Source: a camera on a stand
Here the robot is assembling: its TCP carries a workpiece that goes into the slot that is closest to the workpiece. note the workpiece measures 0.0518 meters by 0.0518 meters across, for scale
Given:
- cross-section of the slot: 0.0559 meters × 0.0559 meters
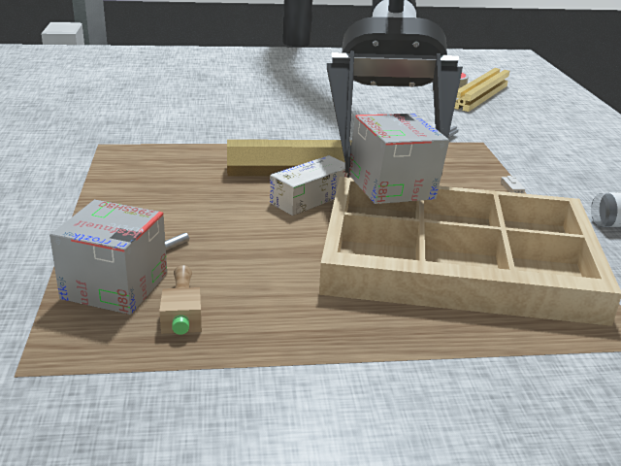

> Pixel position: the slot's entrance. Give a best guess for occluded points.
[383, 199]
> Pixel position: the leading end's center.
[390, 186]
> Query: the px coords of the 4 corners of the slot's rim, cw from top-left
[350, 180], [418, 187], [419, 219], [344, 212]
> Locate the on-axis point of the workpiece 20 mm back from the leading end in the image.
[394, 162]
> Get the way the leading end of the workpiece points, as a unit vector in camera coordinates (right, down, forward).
[-0.12, 0.86, 0.50]
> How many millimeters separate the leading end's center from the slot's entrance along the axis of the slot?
11.8 mm
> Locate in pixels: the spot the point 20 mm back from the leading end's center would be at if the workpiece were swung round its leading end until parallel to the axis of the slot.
[392, 162]
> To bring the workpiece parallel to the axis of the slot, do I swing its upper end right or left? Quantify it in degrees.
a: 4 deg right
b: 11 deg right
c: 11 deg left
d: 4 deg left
d
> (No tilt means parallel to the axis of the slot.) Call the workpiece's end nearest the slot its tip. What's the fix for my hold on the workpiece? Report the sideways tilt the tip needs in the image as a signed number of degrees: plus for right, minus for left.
4°
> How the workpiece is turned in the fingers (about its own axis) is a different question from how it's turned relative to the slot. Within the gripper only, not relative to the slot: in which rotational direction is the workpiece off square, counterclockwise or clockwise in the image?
Counterclockwise
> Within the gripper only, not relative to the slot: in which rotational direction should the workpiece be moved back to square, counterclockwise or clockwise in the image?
Clockwise
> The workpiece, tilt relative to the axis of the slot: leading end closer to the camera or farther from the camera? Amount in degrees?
0 deg
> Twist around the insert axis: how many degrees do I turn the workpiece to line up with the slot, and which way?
28°, clockwise
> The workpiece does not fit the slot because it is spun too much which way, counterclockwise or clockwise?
counterclockwise
